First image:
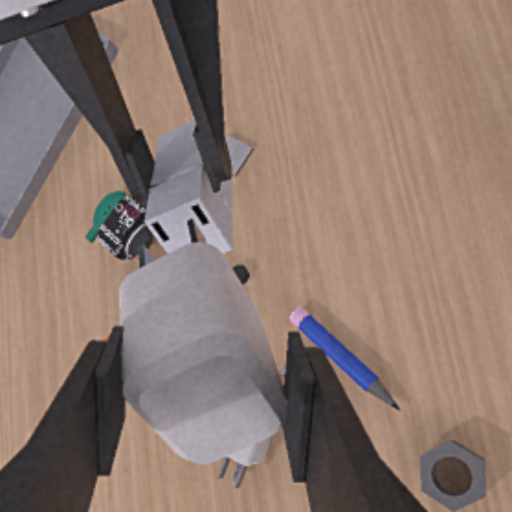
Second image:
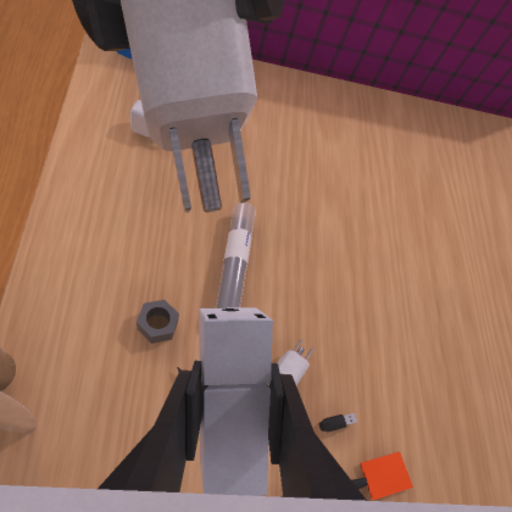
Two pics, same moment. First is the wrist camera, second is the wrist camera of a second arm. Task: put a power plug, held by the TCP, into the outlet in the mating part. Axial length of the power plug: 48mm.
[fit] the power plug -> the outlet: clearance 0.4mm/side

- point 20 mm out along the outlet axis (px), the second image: (234, 238)
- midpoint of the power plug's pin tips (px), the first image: (182, 257)
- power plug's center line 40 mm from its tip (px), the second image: (180, 11)
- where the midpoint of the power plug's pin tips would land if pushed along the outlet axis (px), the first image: (187, 195)
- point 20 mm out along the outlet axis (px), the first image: (185, 283)
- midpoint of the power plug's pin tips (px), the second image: (215, 208)
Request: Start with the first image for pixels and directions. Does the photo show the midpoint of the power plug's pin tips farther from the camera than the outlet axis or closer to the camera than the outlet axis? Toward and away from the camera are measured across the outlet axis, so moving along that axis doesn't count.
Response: closer
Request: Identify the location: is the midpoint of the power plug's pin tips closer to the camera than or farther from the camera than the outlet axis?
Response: closer
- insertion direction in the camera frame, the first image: [0.02, -0.66, 0.75]
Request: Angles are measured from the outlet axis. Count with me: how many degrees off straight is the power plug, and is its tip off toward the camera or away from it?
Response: 6 degrees, away from the camera.
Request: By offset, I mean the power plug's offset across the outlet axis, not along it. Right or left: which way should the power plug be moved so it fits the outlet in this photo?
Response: right
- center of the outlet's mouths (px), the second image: (233, 313)
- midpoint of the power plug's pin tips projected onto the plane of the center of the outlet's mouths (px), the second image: (214, 321)
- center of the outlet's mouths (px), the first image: (189, 236)
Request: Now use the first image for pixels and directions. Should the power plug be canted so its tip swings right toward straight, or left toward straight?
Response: Right
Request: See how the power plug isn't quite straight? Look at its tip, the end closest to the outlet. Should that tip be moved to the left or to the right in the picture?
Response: Right
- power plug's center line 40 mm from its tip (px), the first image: (206, 380)
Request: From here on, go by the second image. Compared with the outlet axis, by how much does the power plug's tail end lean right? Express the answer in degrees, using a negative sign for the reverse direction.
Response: -11
